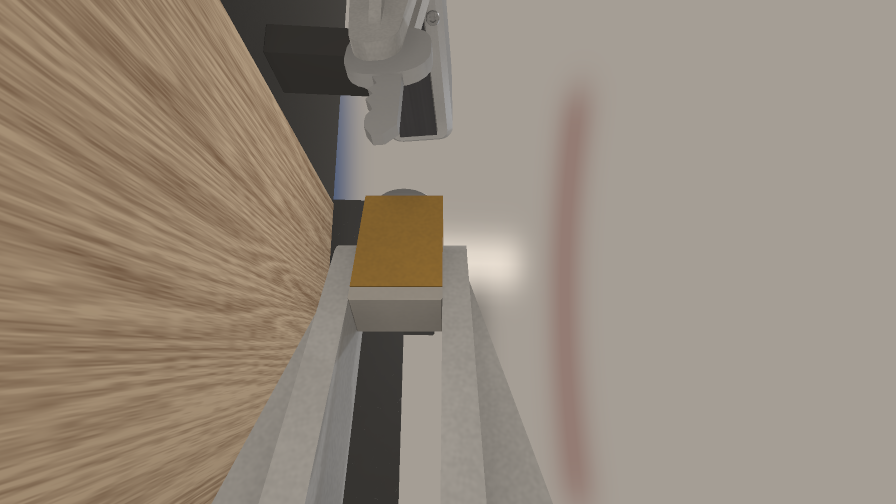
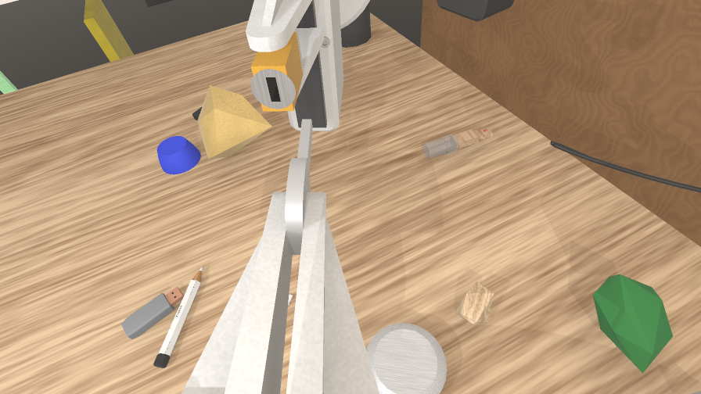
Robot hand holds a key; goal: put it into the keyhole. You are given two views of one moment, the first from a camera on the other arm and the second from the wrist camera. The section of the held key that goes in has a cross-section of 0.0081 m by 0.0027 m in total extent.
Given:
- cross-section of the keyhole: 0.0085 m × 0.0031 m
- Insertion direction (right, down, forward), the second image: [0.05, -0.76, 0.65]
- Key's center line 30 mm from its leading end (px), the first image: (388, 62)
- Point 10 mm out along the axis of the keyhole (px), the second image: (267, 108)
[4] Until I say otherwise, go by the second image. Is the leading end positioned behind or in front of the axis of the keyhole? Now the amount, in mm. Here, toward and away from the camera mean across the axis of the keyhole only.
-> Behind, 1 mm
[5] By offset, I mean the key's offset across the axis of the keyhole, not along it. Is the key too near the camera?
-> No
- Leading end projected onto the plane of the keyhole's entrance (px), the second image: (311, 105)
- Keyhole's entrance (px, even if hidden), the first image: (406, 214)
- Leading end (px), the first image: (377, 139)
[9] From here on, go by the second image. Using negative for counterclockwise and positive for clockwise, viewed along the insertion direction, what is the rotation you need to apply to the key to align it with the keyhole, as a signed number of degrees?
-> -5°
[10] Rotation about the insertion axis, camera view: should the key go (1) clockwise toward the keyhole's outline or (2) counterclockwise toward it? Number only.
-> 2
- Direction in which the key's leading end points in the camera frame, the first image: [0.00, 0.80, -0.60]
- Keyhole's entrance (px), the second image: (273, 89)
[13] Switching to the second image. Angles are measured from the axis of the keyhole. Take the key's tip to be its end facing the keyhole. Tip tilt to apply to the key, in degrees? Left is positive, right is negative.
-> -3°
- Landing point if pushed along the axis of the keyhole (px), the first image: (372, 170)
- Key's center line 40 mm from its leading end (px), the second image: (297, 229)
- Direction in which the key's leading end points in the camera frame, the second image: [-0.02, -0.76, 0.65]
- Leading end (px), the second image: (307, 124)
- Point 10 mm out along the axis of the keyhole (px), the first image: (408, 183)
